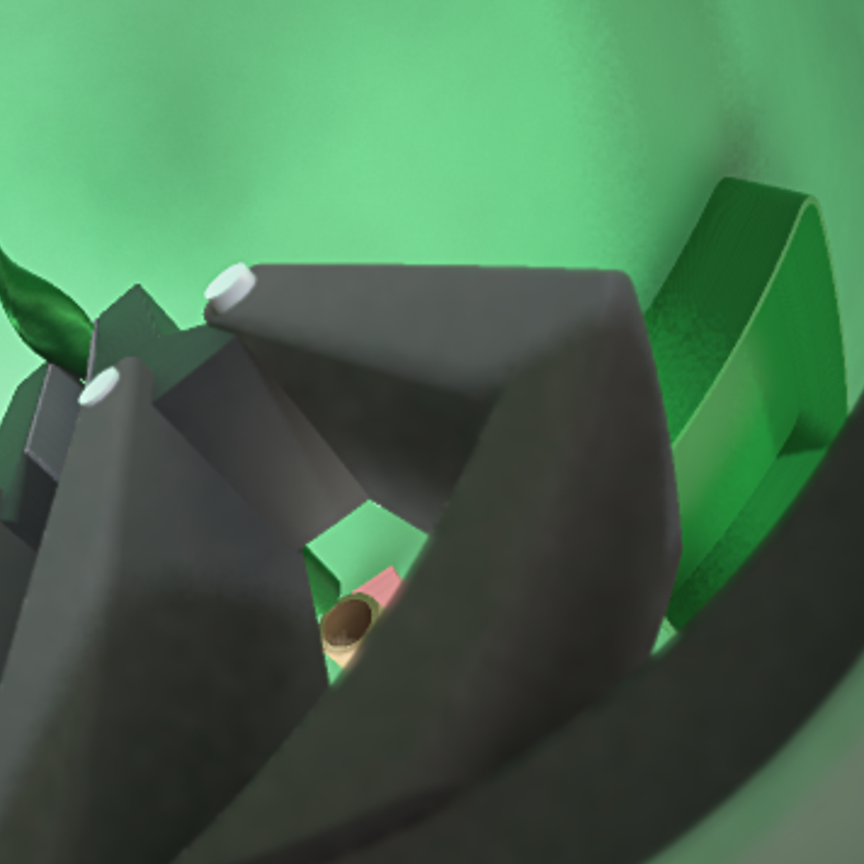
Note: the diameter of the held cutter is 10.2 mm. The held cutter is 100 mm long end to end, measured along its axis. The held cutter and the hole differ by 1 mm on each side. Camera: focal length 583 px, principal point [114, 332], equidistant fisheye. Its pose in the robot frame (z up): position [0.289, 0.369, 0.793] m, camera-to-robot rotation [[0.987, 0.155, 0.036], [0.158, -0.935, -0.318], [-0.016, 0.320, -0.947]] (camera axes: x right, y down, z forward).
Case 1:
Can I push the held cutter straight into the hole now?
Yes. It's lined up and straight, so guide it straight in.
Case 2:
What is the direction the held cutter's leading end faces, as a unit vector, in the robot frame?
[0.78, -0.63, 0.00]
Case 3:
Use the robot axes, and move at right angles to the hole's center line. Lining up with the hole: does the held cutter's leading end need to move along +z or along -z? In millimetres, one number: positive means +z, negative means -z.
0.5
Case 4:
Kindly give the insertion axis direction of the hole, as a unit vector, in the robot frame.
[0.78, -0.63, 0.00]
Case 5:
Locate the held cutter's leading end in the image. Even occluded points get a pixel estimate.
[322, 597]
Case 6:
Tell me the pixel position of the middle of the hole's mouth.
[347, 623]
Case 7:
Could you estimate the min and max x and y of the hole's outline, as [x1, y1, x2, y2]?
[323, 599, 371, 647]
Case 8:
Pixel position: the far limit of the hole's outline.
[333, 609]
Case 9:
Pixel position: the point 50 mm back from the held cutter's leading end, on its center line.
[172, 448]
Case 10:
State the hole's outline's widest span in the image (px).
55 px
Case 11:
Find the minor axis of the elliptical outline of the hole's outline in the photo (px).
39 px
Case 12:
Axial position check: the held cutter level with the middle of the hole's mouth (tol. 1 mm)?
no
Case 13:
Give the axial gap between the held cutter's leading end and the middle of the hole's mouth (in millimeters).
11.5 mm
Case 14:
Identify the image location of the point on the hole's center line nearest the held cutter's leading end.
[322, 599]
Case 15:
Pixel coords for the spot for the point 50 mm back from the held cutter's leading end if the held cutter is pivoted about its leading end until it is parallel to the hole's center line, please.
[172, 448]
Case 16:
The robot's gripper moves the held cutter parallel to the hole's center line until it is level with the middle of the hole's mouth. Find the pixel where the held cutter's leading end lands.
[346, 621]
